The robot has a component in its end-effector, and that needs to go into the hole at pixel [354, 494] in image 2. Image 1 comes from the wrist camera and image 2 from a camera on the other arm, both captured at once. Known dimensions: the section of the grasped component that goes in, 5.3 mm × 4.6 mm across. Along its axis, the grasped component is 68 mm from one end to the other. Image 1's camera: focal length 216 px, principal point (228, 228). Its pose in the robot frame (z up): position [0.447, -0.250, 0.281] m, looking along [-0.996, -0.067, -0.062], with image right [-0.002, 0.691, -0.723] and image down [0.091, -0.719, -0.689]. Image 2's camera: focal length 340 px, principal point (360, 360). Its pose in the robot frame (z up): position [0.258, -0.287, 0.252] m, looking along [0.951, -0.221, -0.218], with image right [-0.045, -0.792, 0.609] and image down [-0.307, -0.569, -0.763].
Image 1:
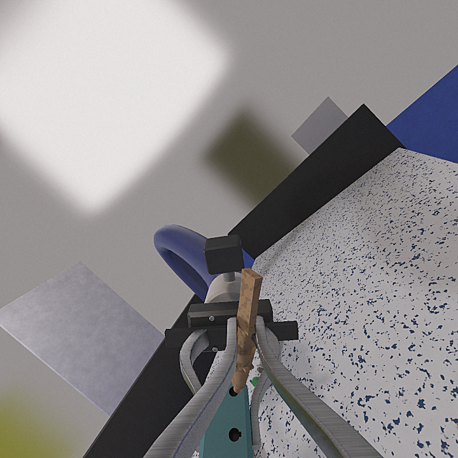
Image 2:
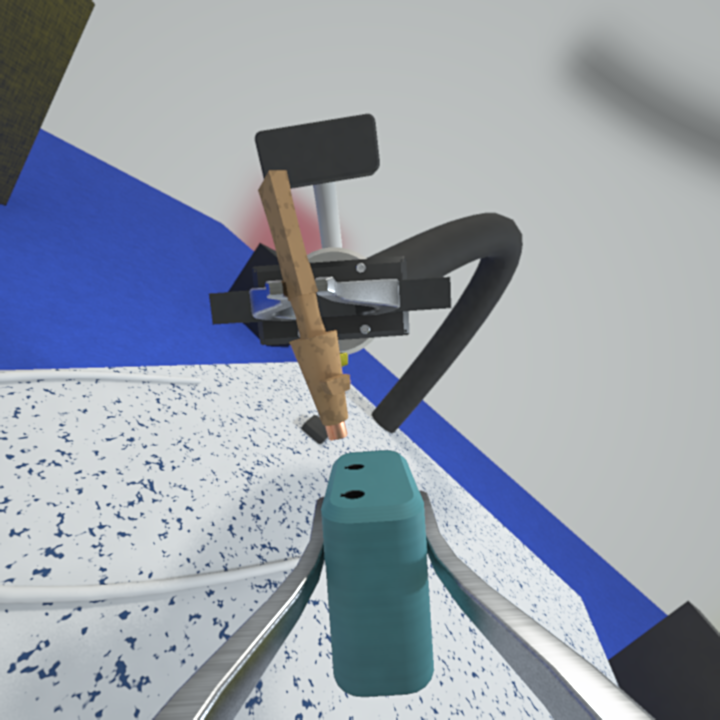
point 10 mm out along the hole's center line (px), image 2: (351, 455)
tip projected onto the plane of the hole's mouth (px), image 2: (343, 484)
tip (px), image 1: (237, 389)

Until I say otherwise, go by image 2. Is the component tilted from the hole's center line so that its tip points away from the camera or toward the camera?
away

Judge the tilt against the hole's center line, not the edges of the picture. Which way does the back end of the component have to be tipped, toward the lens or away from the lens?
Away from the lens

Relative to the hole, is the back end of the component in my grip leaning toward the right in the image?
No
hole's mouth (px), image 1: (233, 391)

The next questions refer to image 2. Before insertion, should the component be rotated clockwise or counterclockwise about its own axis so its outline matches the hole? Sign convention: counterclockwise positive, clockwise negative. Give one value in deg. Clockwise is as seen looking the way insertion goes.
-30.8

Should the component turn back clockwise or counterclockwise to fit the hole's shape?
clockwise
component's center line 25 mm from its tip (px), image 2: (316, 348)
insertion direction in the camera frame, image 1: [0.09, 0.93, 0.36]
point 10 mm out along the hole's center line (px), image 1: (232, 379)
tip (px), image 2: (339, 436)
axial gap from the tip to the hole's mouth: 13.2 mm

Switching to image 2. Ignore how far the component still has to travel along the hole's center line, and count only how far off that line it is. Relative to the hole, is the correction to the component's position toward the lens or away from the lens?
Toward the lens

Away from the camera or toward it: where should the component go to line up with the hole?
Toward it
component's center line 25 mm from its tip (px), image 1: (242, 350)
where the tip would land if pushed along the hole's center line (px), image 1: (239, 404)

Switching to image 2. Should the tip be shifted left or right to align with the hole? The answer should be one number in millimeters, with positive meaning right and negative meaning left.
2.7

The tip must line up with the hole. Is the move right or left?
right
